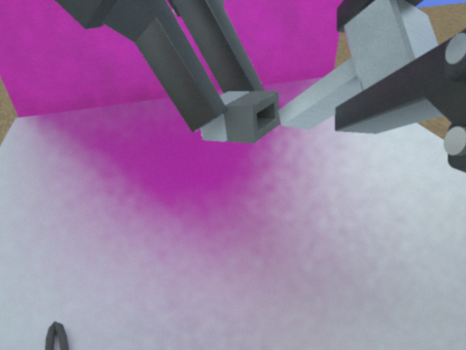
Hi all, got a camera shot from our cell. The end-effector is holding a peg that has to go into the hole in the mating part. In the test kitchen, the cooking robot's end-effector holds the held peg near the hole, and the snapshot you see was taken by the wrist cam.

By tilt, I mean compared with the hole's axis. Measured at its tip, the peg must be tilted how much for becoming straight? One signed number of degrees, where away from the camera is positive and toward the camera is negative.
-18°

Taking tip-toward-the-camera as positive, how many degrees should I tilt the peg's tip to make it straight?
18 degrees

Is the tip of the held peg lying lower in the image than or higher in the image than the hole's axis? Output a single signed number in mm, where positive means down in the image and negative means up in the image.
1.3

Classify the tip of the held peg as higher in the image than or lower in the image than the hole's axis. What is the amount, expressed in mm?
1.3 mm lower

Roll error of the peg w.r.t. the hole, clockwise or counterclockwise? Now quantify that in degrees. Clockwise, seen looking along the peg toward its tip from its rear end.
28° clockwise

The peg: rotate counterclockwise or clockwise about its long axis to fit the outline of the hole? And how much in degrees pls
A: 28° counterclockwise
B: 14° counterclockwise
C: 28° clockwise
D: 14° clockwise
A

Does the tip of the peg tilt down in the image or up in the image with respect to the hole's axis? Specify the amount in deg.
29° down

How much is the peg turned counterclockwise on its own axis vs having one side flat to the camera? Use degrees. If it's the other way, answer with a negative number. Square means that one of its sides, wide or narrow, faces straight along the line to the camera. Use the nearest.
-28

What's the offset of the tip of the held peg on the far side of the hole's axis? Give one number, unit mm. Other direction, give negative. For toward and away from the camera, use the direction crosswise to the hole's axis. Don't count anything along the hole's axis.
-1.4

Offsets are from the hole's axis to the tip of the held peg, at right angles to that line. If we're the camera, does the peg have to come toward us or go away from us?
away from us

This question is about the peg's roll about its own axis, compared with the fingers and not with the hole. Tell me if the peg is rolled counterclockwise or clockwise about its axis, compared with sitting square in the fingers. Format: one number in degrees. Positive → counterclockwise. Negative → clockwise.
4
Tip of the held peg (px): (294, 120)
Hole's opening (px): (267, 116)
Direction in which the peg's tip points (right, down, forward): [-0.57, 0.26, 0.78]
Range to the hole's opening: 13.5 cm
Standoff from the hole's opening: 11.2 mm
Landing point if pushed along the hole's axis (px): (265, 119)
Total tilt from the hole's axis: 33°
